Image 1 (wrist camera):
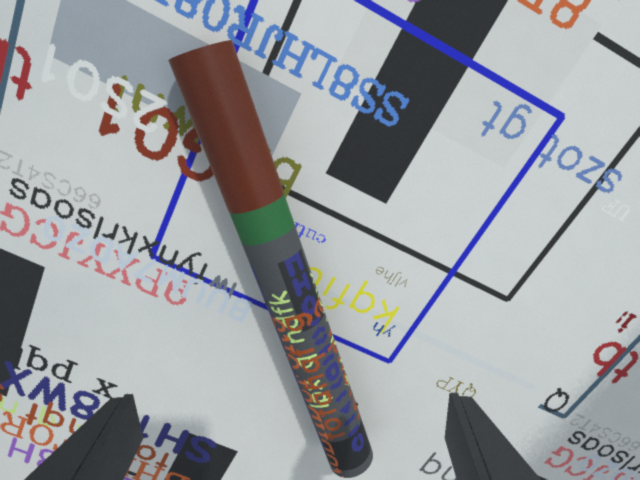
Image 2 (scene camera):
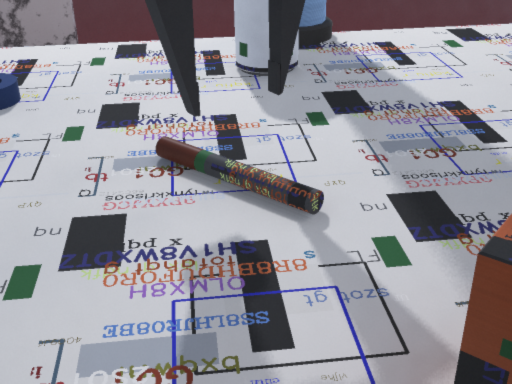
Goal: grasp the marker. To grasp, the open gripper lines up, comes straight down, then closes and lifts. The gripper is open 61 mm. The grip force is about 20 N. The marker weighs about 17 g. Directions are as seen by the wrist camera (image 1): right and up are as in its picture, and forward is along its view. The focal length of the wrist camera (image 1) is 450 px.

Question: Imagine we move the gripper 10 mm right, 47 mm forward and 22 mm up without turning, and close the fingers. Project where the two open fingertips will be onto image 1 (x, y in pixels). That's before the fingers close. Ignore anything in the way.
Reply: (234, 282) and (435, 280)

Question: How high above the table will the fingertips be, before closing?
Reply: 5 mm

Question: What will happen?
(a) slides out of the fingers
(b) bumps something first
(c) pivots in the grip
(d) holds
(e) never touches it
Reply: d

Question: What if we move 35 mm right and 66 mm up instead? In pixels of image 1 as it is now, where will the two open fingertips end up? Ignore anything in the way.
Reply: (313, 87) and (624, 79)

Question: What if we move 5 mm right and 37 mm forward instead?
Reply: (208, 364) and (426, 363)

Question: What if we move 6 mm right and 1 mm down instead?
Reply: (170, 419) and (478, 418)

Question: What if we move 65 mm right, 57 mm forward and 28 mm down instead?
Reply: (409, 434) and (599, 434)

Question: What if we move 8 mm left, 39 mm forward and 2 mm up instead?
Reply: (165, 354) and (378, 353)
